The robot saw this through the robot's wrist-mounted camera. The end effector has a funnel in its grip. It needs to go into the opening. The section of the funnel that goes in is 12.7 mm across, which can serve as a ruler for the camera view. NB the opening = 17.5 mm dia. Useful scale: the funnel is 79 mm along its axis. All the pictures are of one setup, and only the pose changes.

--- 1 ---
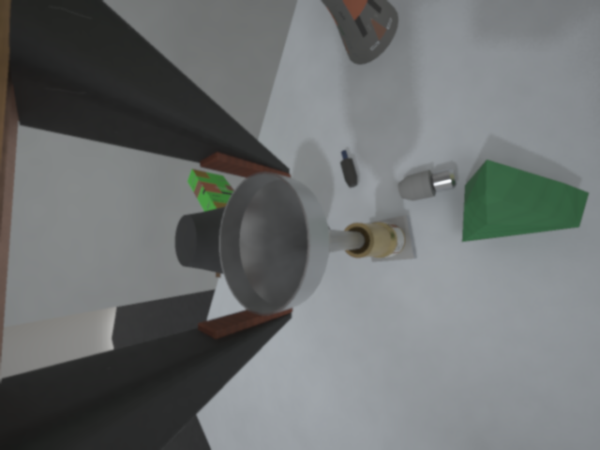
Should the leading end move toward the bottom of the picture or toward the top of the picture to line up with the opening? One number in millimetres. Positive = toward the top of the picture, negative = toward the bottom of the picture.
0.0
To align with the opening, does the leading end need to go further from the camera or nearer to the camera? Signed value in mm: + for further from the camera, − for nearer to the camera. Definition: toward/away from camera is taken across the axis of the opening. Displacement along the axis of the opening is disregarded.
0.0
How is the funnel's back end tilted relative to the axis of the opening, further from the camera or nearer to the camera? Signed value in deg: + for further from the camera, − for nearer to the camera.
0
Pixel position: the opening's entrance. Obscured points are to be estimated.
(356, 240)
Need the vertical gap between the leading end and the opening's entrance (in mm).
0.1 mm

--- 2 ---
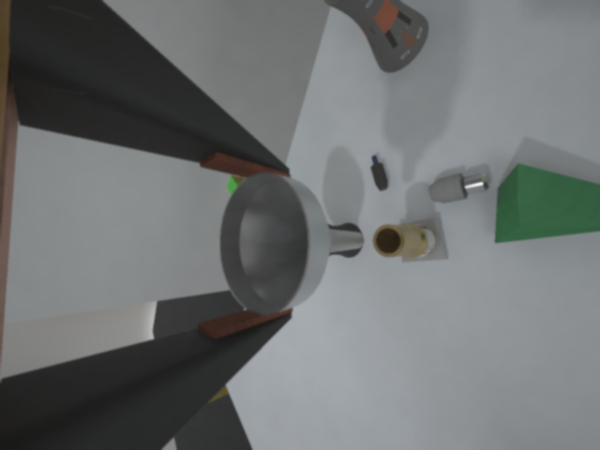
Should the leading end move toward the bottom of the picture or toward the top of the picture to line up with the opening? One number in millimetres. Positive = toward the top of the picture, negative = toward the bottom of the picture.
-0.3
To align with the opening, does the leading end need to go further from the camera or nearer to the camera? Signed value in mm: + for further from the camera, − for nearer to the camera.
-7.6
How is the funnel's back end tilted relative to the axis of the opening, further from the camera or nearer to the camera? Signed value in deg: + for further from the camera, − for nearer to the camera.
-7
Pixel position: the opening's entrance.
(387, 240)
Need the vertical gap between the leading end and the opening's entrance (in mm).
25.0 mm

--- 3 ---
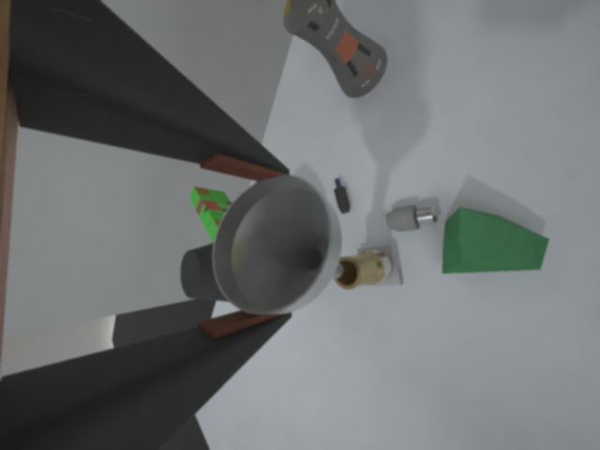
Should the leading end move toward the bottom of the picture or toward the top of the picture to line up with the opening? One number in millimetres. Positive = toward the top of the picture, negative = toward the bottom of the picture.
-3.2
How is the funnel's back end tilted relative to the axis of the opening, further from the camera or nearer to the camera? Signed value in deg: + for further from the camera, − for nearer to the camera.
-16
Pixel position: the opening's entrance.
(346, 272)
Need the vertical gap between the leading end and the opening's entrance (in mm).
12.5 mm

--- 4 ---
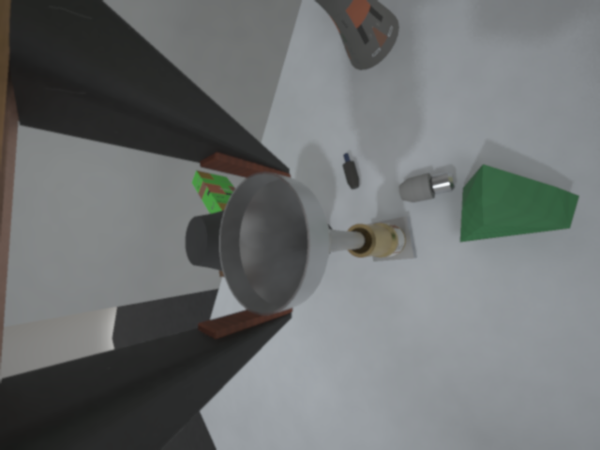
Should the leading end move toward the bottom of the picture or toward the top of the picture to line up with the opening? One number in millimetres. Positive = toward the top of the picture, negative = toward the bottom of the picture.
-0.2
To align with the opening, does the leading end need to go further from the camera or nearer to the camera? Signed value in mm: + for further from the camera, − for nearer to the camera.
+1.9
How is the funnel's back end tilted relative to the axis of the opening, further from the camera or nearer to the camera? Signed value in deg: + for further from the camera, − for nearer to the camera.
0
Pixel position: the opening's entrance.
(359, 240)
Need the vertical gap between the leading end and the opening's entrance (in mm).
7.4 mm

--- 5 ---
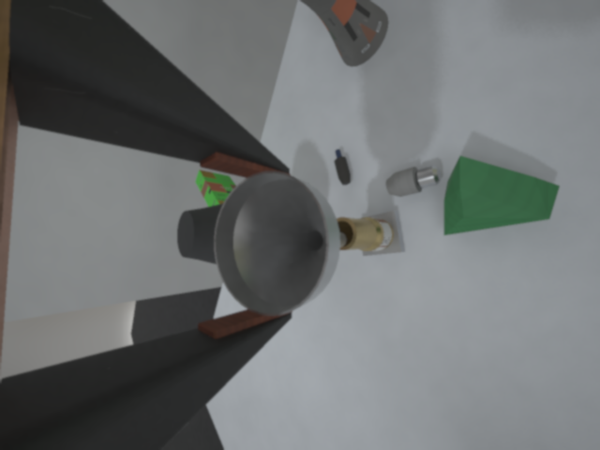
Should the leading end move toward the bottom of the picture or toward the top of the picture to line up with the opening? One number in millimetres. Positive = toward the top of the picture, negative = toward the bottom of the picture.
+4.0
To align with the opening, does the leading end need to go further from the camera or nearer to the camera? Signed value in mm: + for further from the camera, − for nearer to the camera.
-0.2
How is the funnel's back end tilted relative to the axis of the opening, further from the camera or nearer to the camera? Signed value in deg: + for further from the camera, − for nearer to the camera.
-14
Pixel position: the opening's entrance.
(341, 233)
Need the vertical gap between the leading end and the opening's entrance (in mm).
3.1 mm

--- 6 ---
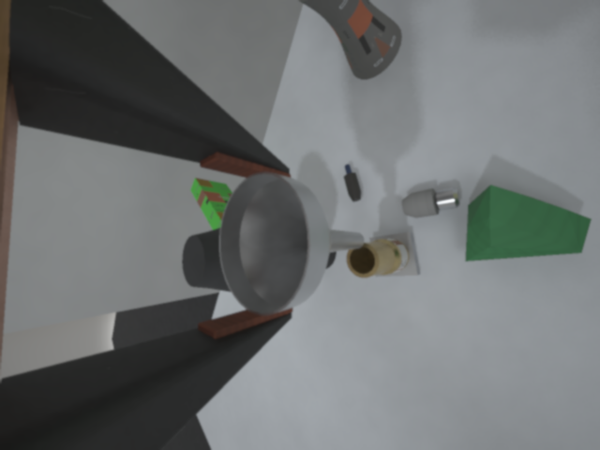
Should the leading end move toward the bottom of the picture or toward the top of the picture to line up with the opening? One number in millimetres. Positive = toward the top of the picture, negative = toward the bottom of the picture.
-12.6
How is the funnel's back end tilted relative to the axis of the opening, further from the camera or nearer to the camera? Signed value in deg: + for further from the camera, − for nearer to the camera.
0
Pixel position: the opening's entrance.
(361, 260)
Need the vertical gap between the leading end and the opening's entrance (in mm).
4.7 mm

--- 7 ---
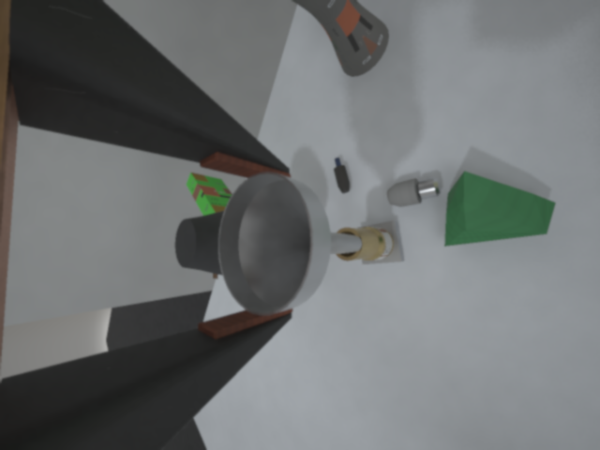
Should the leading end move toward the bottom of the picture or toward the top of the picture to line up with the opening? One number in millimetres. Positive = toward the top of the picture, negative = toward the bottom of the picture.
-0.1
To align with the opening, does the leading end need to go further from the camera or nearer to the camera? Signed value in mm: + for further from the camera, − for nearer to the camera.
+8.1
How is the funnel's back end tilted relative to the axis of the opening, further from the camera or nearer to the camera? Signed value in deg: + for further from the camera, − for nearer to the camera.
-1
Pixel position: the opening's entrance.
(346, 244)
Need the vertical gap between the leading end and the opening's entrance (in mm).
4.7 mm

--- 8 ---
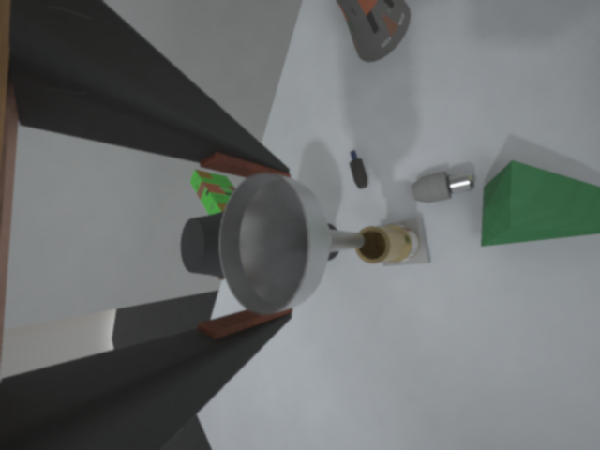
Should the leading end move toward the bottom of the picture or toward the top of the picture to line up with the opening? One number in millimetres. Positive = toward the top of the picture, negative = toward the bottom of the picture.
-3.1
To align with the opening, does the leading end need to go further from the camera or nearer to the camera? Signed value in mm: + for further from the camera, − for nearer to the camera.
-9.4
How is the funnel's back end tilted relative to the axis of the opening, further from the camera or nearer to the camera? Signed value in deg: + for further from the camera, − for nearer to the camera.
0
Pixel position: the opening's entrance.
(371, 244)
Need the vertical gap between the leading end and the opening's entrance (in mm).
0.1 mm
